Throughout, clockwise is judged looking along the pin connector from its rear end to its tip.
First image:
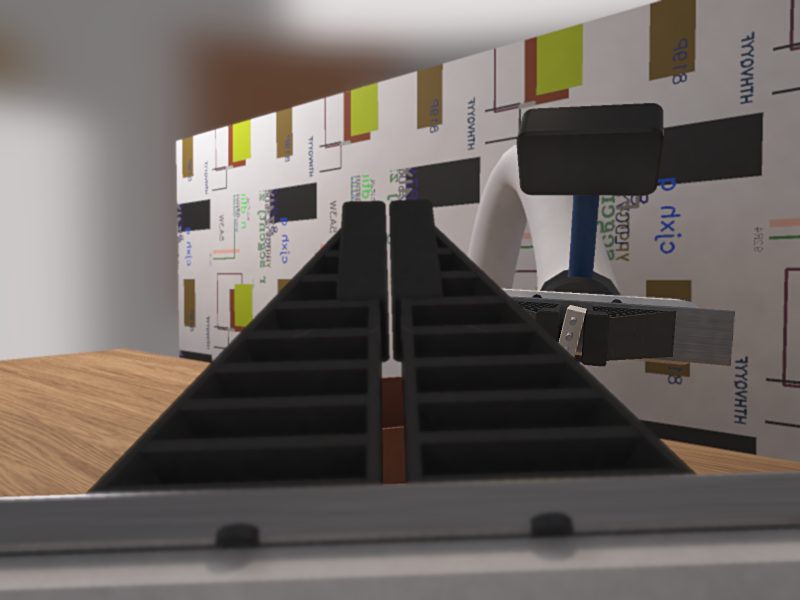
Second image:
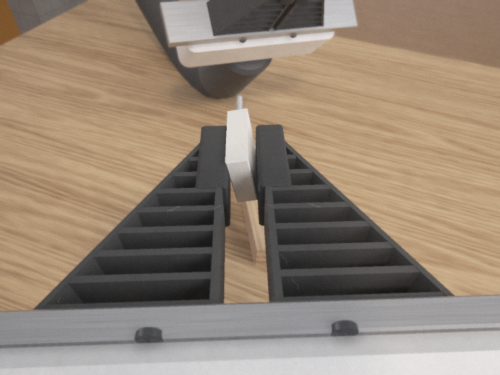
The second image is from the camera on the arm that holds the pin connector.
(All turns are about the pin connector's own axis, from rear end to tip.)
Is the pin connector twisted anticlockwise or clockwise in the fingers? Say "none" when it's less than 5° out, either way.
Anticlockwise

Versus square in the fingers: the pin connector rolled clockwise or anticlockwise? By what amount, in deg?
10° anticlockwise
